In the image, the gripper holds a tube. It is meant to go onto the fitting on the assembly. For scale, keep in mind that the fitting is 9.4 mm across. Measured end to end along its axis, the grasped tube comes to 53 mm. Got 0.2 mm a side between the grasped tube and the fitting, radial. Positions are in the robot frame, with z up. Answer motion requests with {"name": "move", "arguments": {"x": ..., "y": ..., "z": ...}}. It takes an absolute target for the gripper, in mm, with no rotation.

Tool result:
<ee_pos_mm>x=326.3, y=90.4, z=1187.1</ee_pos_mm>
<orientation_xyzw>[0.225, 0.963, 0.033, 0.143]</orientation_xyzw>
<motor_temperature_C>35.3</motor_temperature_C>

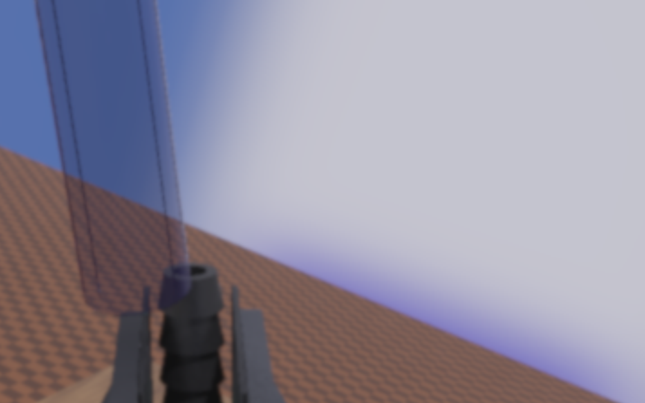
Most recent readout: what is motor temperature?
35.3 C
